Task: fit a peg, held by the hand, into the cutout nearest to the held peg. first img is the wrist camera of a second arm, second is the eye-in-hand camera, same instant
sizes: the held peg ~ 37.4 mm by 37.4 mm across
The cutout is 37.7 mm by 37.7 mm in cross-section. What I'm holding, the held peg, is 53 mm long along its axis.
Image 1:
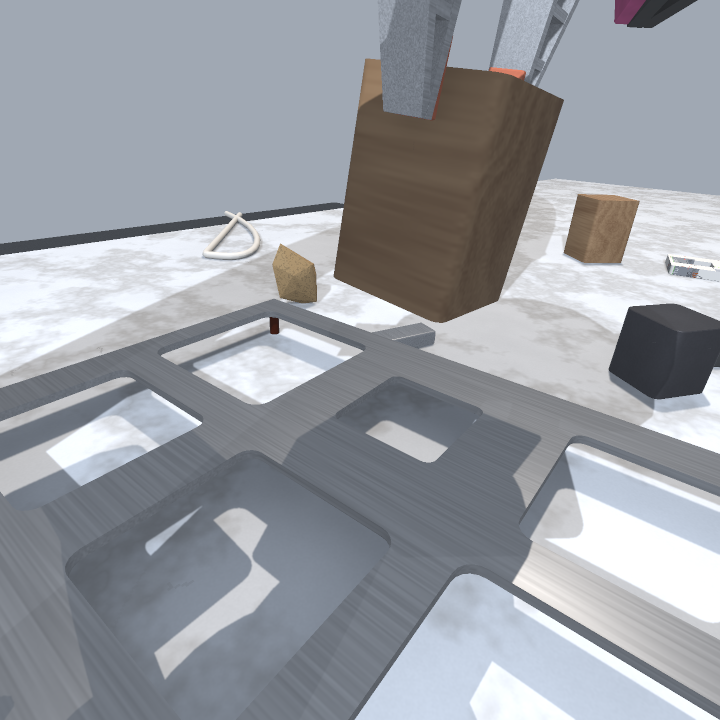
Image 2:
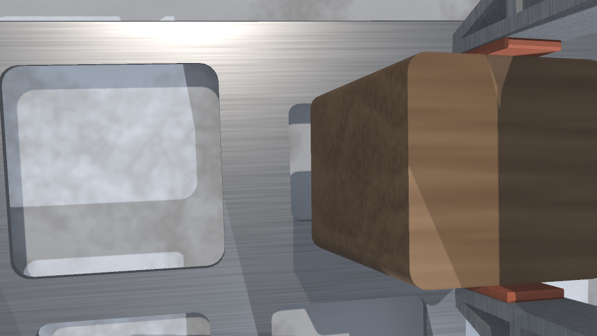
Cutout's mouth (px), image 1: [410, 413]
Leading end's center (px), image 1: [417, 287]
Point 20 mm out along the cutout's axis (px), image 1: [415, 360]
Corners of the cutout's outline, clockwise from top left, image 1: [330, 416], [395, 374], [486, 410], [430, 465]
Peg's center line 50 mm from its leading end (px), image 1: [464, 94]
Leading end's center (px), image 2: [382, 171]
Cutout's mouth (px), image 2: [347, 161]
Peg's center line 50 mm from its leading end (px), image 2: [502, 170]
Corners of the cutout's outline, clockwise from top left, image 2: [288, 104], [402, 101], [403, 215], [291, 221]
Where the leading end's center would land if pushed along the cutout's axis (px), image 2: [341, 161]
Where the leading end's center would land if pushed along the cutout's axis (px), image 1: [405, 411]
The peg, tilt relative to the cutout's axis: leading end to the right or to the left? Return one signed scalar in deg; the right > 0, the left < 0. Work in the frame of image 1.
-7
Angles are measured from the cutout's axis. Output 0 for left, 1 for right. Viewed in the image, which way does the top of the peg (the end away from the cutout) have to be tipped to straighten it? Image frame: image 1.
0
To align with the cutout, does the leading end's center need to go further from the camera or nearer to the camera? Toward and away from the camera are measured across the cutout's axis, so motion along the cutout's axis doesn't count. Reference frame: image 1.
Nearer
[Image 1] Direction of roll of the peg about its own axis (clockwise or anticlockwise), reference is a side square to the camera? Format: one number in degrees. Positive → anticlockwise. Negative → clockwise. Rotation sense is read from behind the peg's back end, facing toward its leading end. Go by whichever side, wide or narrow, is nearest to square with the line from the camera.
-30
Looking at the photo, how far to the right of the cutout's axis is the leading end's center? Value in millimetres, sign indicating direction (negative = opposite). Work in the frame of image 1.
-1.6
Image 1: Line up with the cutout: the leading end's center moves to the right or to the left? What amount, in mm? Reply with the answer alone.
Right, 1.6 mm
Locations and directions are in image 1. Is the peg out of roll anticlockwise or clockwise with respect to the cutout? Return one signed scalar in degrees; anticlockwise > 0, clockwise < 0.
-2
